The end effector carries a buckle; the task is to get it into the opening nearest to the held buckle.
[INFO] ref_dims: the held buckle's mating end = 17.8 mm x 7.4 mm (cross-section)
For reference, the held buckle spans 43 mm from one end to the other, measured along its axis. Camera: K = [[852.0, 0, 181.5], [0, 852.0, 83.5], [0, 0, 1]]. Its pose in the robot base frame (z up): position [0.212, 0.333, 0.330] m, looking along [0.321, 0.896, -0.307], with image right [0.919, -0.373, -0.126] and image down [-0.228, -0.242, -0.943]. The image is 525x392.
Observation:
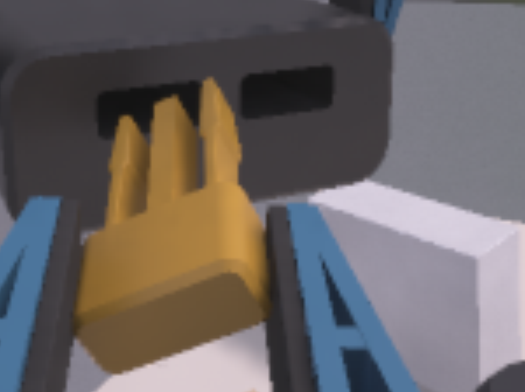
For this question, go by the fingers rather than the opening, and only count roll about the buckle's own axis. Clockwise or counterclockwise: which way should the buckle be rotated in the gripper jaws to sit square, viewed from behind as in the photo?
Clockwise
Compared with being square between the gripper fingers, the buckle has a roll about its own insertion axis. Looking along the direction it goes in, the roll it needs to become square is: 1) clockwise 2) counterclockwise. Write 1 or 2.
1
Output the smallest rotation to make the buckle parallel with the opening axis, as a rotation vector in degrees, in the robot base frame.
[-12, 0, 24]
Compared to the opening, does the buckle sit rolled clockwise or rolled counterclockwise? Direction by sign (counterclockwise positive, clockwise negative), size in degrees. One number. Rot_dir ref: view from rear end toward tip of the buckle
29
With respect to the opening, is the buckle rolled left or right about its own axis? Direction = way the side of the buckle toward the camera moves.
left
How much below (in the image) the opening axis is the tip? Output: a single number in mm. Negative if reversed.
-2.0
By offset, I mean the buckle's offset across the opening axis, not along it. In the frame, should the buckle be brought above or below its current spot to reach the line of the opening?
Below
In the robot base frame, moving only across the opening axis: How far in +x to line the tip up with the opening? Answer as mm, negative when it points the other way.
-0.3
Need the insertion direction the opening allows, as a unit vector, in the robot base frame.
[0.00, 1.00, 0.00]
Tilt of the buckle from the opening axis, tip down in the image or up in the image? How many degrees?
14° up
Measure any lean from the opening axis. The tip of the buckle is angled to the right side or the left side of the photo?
It is angled to the right side.
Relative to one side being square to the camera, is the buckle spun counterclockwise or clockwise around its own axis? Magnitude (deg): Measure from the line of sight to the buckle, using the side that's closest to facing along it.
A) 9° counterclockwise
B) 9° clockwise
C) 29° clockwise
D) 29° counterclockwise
D
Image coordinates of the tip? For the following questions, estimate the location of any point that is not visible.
(176, 116)
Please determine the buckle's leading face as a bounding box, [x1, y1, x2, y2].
[118, 77, 233, 154]
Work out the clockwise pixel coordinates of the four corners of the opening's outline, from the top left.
(95, 92), (202, 79), (202, 126), (97, 140)
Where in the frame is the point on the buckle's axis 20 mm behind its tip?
(173, 196)
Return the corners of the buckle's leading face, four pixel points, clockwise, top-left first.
(118, 118), (212, 77), (233, 114), (141, 154)
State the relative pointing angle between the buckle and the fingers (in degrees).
0
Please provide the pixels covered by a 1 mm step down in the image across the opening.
5.8
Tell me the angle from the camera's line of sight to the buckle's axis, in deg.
32
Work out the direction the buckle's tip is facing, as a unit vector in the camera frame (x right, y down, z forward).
[0.01, -0.49, 0.87]
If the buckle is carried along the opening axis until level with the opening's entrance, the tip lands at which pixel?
(150, 97)
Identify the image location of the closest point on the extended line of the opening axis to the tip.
(176, 129)
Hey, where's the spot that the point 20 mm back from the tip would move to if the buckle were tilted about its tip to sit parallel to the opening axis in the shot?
(231, 158)
